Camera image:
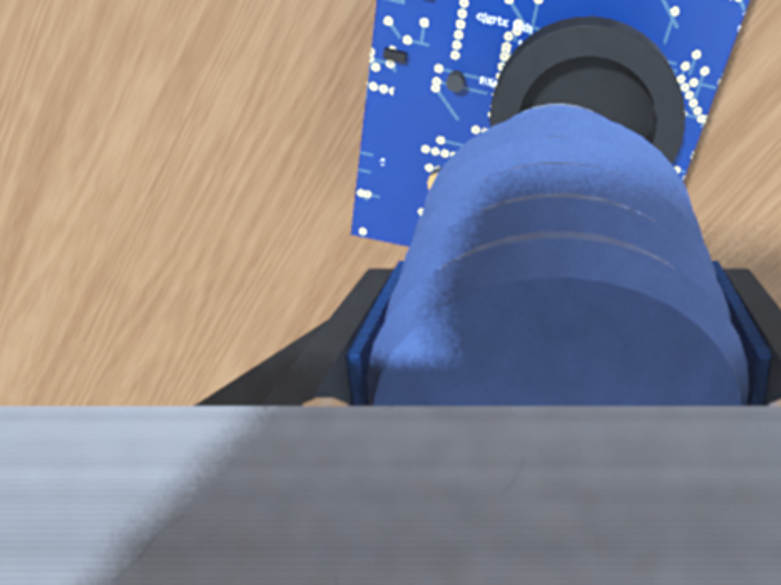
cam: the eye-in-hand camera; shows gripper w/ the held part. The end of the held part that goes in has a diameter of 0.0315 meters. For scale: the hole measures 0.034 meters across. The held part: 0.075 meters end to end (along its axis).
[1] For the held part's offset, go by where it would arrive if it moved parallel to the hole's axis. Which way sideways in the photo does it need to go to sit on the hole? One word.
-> right

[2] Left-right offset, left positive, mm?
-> 7.1 mm
